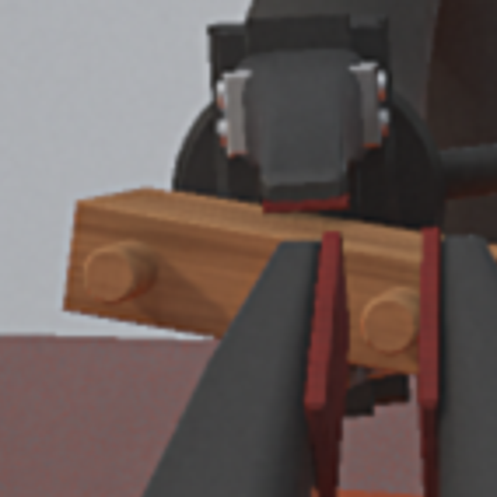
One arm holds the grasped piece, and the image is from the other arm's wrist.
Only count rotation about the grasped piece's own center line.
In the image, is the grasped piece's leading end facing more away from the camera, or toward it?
Toward

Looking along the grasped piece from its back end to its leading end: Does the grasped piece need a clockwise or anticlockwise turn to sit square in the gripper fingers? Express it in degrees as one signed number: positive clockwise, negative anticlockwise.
12

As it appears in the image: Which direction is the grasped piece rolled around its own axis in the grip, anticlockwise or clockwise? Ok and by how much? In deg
Clockwise, 12°

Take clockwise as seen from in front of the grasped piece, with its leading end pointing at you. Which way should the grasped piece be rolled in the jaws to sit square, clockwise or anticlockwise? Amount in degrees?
Anticlockwise, 12°
